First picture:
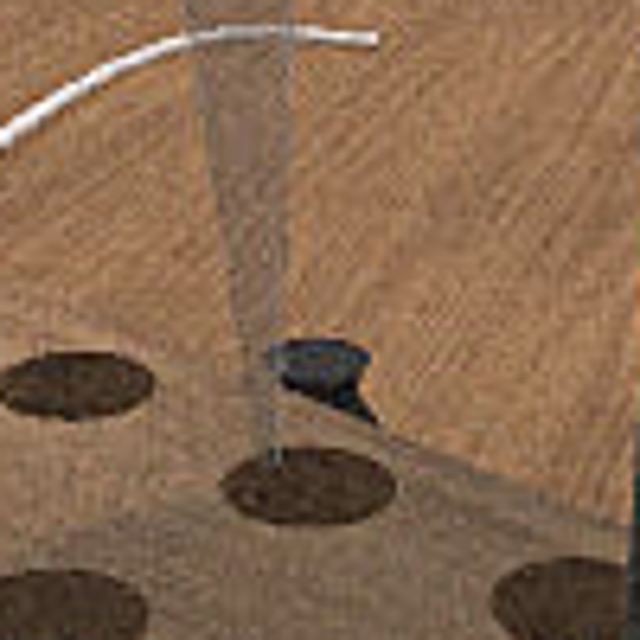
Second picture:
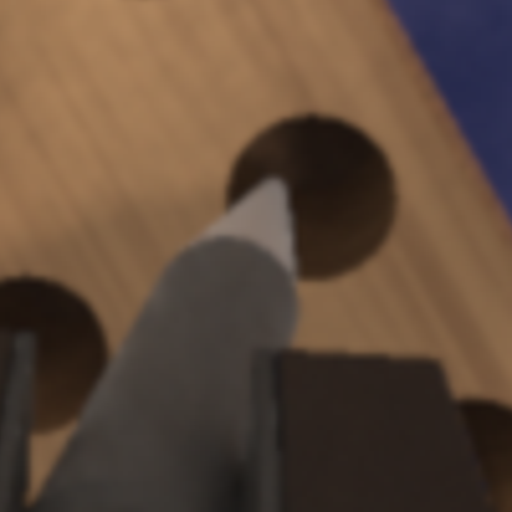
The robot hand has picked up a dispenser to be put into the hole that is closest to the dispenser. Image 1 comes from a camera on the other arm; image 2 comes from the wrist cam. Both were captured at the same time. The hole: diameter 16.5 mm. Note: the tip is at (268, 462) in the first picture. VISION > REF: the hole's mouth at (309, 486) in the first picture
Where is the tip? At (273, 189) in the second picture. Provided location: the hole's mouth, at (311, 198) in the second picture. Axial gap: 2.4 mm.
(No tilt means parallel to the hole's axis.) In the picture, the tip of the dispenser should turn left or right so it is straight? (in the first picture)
left

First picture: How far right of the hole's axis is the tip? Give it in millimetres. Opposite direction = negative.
-4

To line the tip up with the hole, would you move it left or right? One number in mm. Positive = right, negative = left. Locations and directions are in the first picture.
4

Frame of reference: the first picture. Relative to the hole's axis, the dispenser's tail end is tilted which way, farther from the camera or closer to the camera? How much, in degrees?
closer, 1 deg

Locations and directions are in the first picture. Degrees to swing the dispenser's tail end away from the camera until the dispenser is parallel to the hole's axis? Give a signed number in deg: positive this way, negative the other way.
1
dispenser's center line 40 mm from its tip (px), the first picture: (242, 52)
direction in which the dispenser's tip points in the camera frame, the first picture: [0.02, 0.90, 0.44]
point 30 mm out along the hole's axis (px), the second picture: (313, 260)
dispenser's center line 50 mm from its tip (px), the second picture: (229, 299)
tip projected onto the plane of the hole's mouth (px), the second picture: (274, 185)
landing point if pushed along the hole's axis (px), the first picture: (268, 485)

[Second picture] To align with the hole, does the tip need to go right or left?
right

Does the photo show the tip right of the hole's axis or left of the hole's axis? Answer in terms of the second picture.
left
